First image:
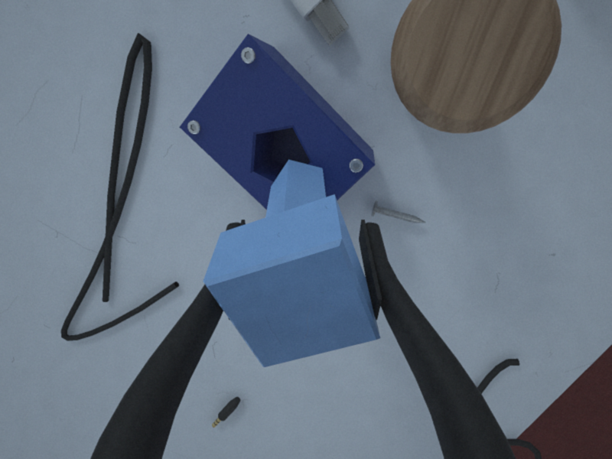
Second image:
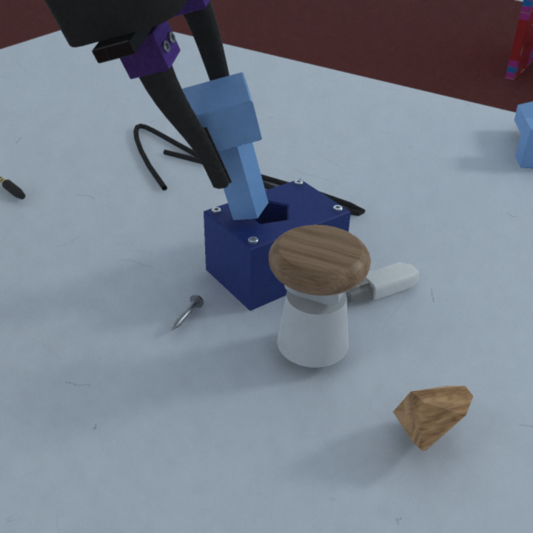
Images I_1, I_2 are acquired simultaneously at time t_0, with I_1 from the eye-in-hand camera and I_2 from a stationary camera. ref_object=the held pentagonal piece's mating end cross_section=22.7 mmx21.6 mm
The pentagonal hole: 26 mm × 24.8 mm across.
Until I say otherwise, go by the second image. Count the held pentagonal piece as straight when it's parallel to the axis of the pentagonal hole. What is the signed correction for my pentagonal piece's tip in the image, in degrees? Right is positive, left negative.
-13.0°
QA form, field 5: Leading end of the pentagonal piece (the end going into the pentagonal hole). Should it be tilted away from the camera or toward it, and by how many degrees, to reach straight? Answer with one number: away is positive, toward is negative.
-7.0°
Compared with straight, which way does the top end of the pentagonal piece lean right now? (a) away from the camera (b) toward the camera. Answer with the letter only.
b
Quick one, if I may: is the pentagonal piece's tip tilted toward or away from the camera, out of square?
Away
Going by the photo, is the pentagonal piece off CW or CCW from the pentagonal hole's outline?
It's off 26.7° CW.
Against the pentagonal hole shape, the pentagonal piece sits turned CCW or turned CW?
CW
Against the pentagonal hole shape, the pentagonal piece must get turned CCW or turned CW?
CCW
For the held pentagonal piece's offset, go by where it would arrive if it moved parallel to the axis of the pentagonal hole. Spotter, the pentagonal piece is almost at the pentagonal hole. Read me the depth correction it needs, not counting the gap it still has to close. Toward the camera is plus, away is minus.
-7.9 mm
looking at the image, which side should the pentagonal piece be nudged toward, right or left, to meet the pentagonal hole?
right
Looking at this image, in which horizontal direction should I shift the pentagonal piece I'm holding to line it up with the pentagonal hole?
To the right.
